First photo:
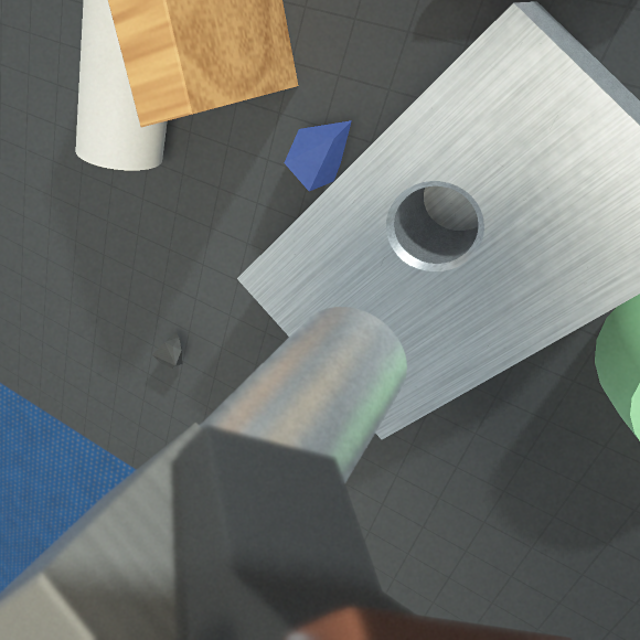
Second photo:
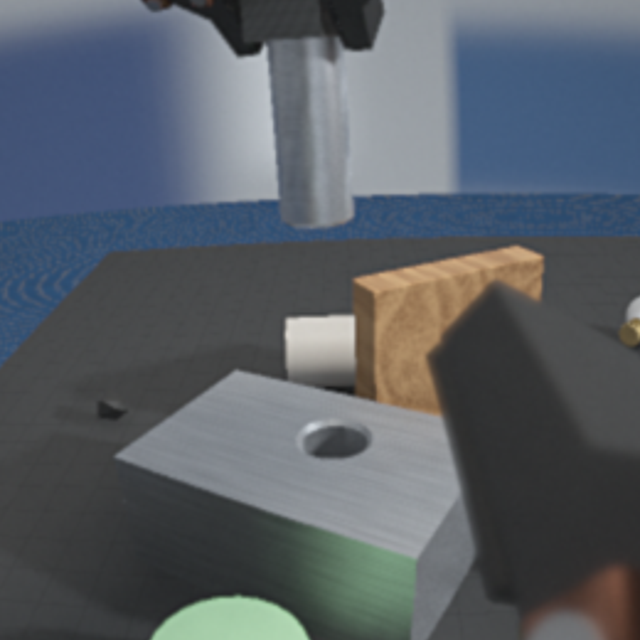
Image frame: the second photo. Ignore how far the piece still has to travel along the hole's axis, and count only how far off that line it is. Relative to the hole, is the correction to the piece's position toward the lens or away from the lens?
Away from the lens

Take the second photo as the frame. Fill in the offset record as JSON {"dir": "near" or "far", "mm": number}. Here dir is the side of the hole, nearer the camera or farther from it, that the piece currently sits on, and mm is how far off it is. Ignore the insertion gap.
{"dir": "near", "mm": 4}

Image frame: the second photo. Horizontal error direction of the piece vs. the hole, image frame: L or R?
L

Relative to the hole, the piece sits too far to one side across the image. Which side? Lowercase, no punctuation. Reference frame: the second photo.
left

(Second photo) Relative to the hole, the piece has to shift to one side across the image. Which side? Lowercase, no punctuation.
right
